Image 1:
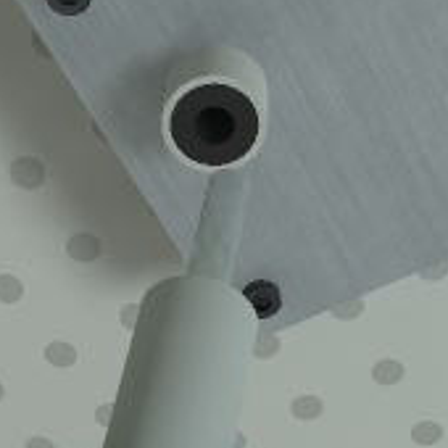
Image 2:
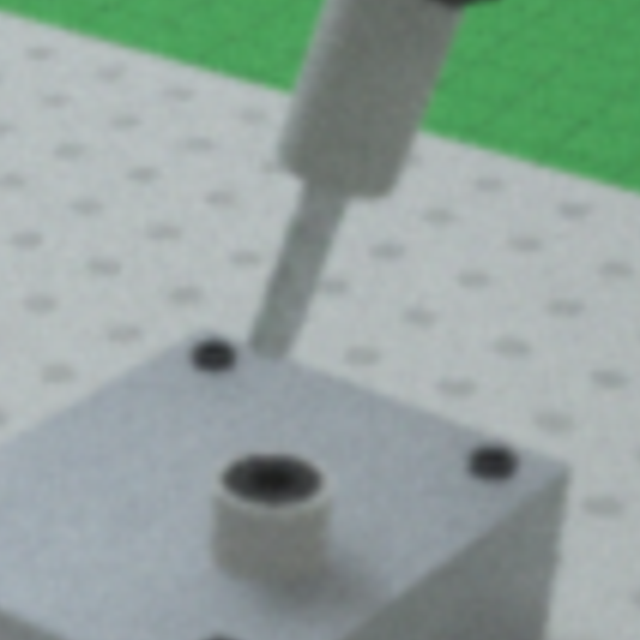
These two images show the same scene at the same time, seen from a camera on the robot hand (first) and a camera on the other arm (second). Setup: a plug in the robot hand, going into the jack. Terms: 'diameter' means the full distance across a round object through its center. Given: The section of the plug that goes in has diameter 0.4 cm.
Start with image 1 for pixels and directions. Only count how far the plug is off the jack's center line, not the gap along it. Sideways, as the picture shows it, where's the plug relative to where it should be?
Too far right
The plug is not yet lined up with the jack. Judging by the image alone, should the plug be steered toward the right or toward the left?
Toward the left
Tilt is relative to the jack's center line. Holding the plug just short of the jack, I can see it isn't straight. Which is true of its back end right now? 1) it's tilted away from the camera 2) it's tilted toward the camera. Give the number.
1
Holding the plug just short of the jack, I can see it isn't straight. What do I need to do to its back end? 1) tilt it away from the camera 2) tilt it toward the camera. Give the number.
2
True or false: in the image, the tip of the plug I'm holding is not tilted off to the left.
True
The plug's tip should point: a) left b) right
a
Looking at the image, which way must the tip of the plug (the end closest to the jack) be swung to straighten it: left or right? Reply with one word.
left
